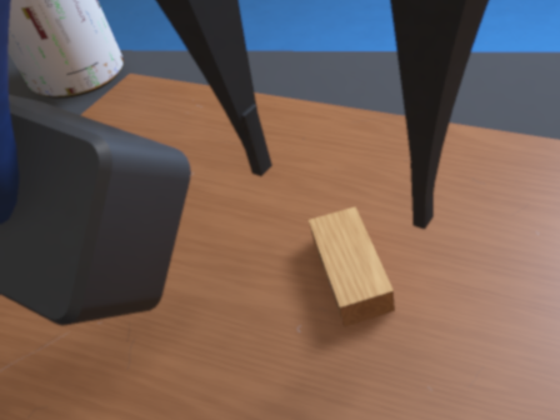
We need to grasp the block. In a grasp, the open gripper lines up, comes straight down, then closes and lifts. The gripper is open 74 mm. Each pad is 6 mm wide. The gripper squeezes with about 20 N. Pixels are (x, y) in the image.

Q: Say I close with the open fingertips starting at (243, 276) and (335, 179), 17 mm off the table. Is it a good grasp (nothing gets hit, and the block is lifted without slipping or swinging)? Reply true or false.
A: false
